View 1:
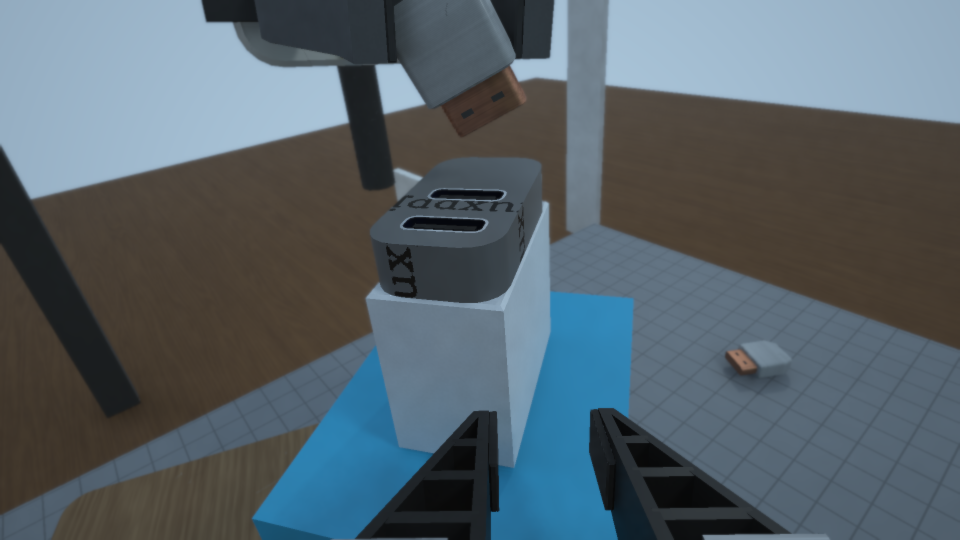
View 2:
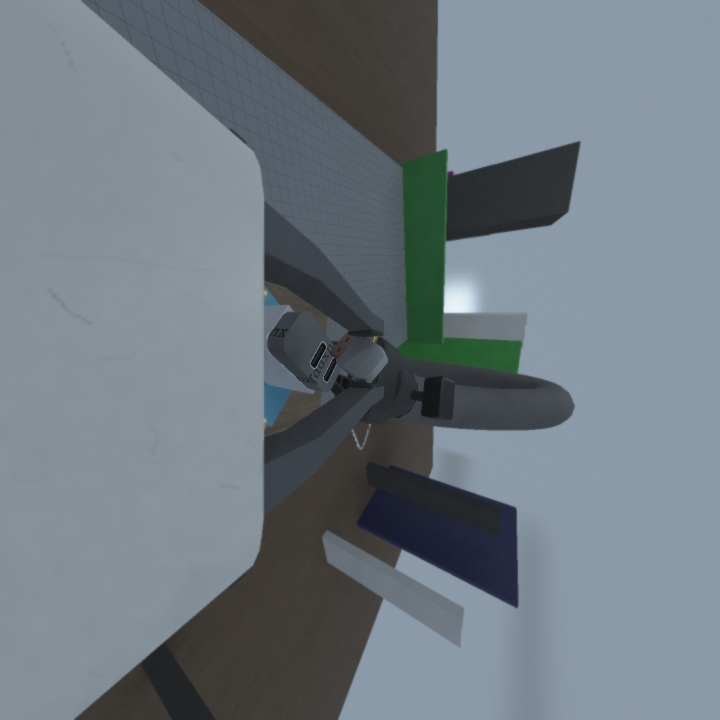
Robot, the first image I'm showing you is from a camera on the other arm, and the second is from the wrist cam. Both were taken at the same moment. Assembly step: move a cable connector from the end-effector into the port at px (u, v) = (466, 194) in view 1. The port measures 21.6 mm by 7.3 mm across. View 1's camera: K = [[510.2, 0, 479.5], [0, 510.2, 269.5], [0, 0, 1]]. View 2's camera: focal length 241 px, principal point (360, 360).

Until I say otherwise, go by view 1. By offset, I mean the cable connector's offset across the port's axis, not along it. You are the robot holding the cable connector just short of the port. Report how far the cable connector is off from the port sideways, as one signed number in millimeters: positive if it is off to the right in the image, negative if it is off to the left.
+9.0 mm
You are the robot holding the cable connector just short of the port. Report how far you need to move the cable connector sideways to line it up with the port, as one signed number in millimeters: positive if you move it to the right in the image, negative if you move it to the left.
-9.0 mm
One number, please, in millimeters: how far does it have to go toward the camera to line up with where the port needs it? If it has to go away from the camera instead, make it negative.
+4.2 mm
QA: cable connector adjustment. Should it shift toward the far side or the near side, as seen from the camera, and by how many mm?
Near side, 4.2 mm
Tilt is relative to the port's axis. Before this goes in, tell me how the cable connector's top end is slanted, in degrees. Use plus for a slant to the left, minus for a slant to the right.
+25°
